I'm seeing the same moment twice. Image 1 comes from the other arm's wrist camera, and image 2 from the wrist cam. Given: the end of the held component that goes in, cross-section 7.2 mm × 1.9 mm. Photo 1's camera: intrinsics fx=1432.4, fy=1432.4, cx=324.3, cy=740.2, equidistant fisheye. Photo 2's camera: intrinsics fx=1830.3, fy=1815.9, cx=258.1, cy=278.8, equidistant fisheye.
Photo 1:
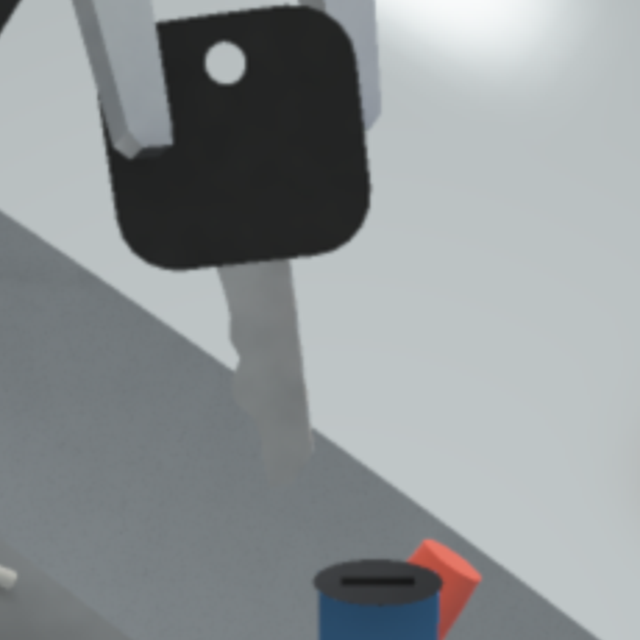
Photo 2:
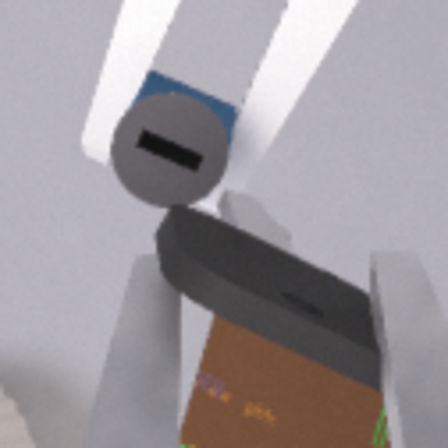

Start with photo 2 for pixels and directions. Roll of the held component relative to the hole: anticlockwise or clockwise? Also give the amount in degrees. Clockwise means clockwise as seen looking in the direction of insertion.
4 deg clockwise

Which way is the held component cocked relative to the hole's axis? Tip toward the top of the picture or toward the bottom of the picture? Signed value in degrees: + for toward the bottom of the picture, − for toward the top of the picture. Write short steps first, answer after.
Tip at [248, 205]
30 mm back along its center line: [280, 282]
If it were straight, that would be at [242, 275]
The difference has a component of 7.7 px toward the bottom of the picture
At about 10.69 px/mm, that's 7.7 / 10.69 = 0.7 mm
Its rear end leans asin(0.7 / 30) = 1° that way, so its tip points toward the top of the picture
=> -1

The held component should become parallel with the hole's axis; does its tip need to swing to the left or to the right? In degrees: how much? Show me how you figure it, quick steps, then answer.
Tip at [248, 205]
30 mm back along its center line: [280, 282]
If it were straight, that would be at [242, 275]
The difference has a component of 37.8 px to the right
At about 11.13 px/mm, that's 37.8 / 11.13 = 3.4 mm
Its rear end leans asin(3.4 / 30) = 7° that way, so its tip points to the left
=> 7 deg right

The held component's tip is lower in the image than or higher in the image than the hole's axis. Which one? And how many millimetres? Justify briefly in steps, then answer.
Tip at [248, 205], hole at [169, 150]
Gap along the axis ≈ 10.5 mm
Pushed straight in, it lands at [250, 186]
Its miss has a component of 35.2 px toward the bottom of the picture
Scale that way ≈ 8.76 px/mm
Offset = 35.2 / 8.76 = 4.0 mm
=> 4.0 mm lower

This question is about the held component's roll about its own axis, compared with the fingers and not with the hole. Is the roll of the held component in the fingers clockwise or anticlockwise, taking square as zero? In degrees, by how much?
28 deg clockwise
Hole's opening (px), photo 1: [378, 581]
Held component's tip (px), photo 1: [280, 482]
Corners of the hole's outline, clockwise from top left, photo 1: [341, 577], [414, 578], [415, 585], [341, 585]
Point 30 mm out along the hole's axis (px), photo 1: [382, 288]
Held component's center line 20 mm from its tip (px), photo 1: [254, 285]
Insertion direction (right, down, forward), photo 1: [0.00, 0.89, 0.46]
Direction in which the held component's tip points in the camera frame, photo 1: [0.11, 0.87, 0.48]
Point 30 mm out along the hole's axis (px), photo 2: [150, 207]
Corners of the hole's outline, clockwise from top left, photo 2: [143, 128], [204, 155], [196, 173], [135, 146]
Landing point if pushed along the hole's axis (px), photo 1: [281, 581]
